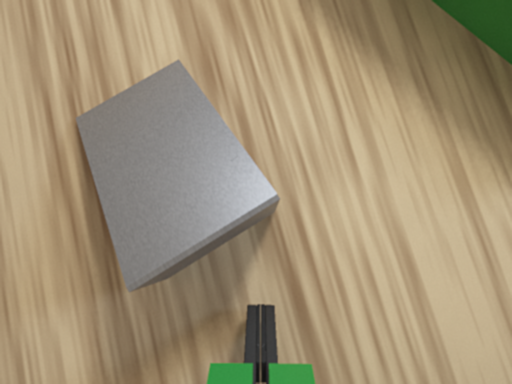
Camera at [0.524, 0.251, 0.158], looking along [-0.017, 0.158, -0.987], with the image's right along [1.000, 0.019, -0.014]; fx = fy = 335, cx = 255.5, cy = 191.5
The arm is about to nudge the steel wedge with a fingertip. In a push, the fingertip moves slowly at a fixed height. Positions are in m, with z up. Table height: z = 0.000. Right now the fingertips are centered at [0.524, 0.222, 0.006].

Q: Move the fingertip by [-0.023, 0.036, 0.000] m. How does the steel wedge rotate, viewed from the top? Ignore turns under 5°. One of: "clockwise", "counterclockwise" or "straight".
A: straight
